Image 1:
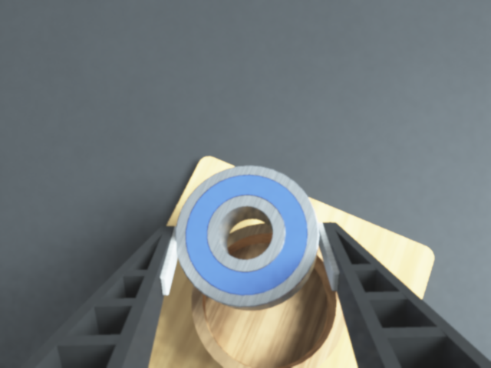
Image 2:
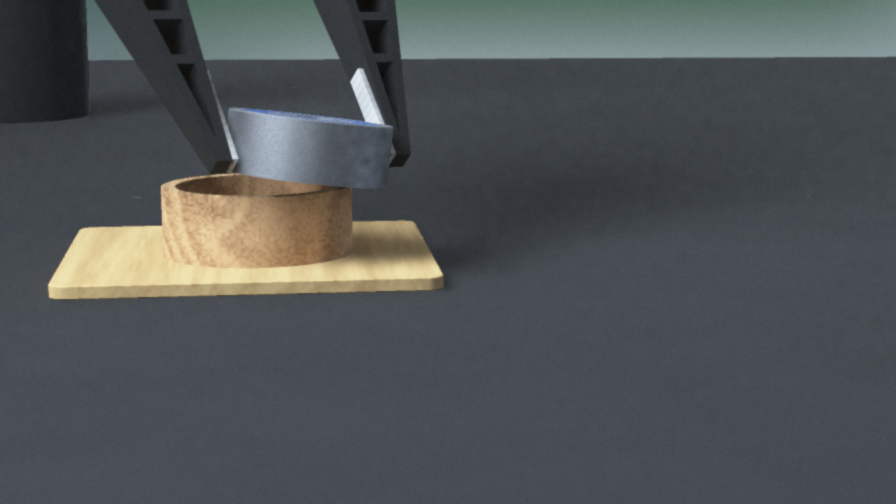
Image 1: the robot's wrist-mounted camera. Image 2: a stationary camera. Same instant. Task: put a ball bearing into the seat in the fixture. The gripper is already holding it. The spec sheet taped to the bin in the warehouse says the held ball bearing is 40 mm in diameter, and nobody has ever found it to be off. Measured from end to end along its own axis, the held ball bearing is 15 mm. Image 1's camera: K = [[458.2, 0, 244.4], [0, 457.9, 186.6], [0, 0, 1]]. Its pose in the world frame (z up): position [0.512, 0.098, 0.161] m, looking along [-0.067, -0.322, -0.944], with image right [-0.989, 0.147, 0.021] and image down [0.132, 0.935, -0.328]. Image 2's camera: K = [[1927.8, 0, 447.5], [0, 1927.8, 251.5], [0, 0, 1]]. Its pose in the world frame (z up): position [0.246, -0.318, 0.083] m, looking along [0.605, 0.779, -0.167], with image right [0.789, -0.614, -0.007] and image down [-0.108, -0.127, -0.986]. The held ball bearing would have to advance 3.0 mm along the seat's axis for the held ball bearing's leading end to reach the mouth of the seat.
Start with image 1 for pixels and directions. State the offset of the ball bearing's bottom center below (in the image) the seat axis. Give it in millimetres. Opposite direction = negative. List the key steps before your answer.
Bottom at x=251, y=243, seat at x=269, y=298
Gap along the axis ≈ 3.0 mm
Pushed straight in, it lands at x=251, y=245
Its miss has a component of 53.1 px up in the image
Scale that way ≈ 3.28 px/mm
Offset = 53.1 / 3.28 = 16.2 mm
Answer: -16.2
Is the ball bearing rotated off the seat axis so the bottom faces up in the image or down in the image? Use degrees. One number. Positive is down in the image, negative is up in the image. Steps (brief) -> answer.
Bottom at x=251, y=243
10 mm back along its center line: x=247, y=236
If it were straight, that would be at x=252, y=236
The difference has a component of 0.2 px down in the image
At about 3.43 px/mm, that's 0.2 / 3.43 = 0.1 mm
Its top leans asin(0.1 / 10) = 1° that way, so its bottom points up in the image
Answer: -1
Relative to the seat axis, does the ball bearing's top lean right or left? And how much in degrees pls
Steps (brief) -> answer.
Bottom at x=251, y=243
10 mm back along its center line: x=247, y=236
If it were straight, that would be at x=252, y=236
The difference has a component of 5.0 px left
At about 3.51 px/mm, that's 5.0 / 3.51 = 1.4 mm
Its top leans asin(1.4 / 10) = 8° that way, so its bottom points right
Answer: 8° left
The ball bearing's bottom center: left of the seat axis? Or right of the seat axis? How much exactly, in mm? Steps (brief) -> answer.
Bottom at x=251, y=243, seat at x=269, y=298
Gap along the axis ≈ 3.0 mm
Pushed straight in, it lands at x=251, y=245
Its miss has a component of 18.1 px left
Scale that way ≈ 3.26 px/mm
Offset = 18.1 / 3.26 = 5.6 mm
Answer: 5.6 mm left
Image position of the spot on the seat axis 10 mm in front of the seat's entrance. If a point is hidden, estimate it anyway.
x=272, y=295
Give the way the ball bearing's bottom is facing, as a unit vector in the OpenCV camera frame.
[0.12, 0.32, 0.94]
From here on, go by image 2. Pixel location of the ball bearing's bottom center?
x=304, y=177
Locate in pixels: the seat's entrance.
x=256, y=184
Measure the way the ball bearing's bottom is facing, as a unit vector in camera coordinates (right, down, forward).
[-0.12, 0.99, 0.09]
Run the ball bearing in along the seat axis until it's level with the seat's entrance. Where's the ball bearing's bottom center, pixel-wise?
x=305, y=190
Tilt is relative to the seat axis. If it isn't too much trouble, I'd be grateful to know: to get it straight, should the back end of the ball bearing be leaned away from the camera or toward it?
Toward
